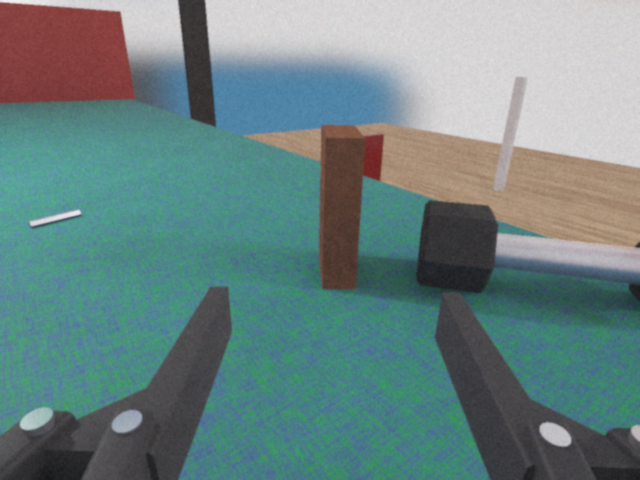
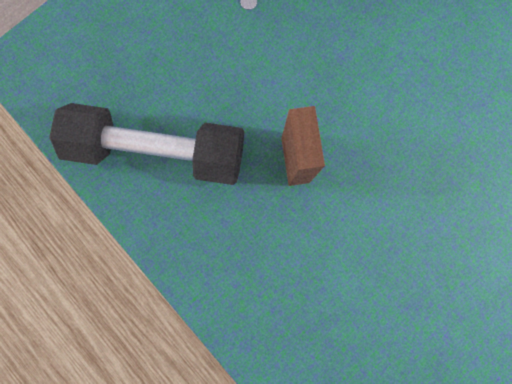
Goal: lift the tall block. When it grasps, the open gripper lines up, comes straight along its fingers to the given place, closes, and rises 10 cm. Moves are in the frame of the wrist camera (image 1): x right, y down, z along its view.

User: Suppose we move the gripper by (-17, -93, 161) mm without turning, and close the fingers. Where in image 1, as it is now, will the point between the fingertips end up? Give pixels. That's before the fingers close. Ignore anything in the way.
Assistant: (301, 135)

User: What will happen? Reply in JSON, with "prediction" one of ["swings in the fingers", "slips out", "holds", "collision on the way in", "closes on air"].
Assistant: {"prediction": "collision on the way in"}

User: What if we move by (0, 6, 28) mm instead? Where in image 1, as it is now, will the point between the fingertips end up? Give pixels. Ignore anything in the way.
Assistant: (331, 315)

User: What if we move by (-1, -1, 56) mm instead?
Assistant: (327, 286)

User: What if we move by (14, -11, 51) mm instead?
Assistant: (362, 263)

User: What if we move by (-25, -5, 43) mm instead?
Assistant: (266, 281)

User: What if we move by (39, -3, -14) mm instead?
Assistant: (487, 312)

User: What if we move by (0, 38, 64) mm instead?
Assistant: (328, 371)

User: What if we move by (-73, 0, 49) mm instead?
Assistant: (152, 291)

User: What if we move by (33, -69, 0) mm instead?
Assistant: (448, 74)
